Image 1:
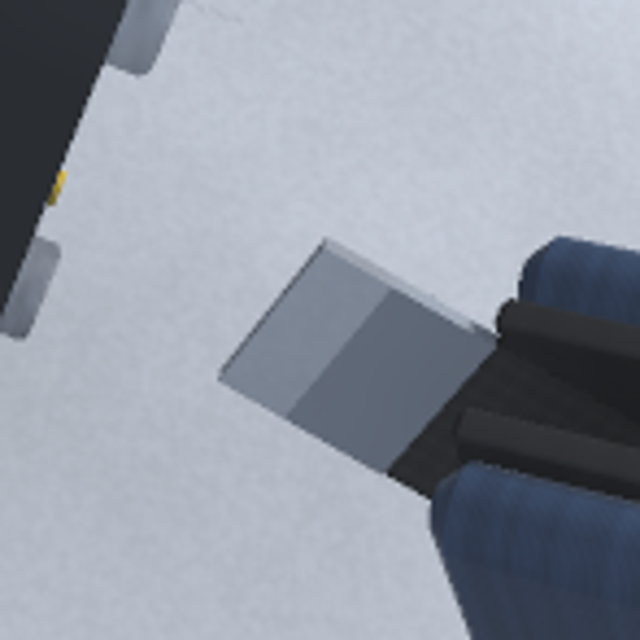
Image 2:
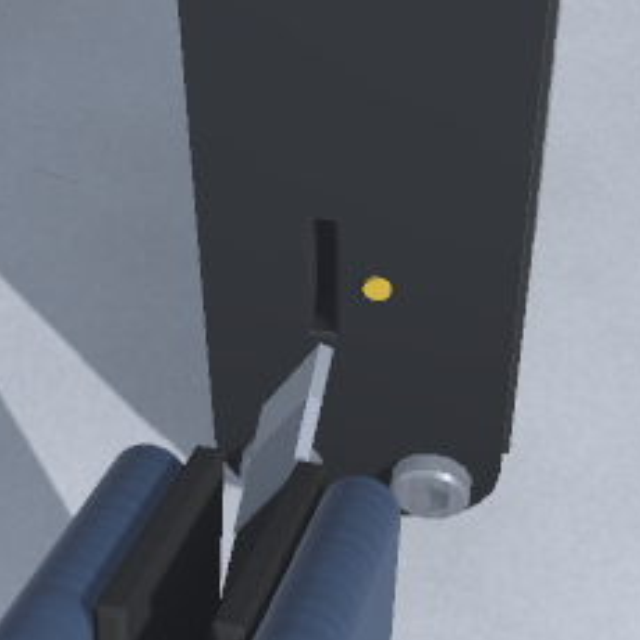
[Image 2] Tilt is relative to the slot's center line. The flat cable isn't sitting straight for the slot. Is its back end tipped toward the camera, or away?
Away
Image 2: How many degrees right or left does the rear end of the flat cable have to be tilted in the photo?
2° right.
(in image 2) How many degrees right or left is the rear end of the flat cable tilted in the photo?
2° left.
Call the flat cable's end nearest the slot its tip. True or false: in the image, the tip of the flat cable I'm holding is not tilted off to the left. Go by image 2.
True
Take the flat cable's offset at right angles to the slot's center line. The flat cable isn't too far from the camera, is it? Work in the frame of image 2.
No, it isn't.
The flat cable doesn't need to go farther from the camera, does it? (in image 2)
Yes, it does.
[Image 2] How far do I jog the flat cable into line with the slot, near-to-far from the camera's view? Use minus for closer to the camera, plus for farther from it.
+4 mm
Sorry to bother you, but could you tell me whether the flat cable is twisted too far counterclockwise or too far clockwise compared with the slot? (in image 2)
Clockwise
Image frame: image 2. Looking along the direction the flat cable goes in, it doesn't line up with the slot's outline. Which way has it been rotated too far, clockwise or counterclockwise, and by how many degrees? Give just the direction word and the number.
clockwise 24
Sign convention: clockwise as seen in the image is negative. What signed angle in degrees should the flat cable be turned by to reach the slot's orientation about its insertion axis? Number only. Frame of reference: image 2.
24
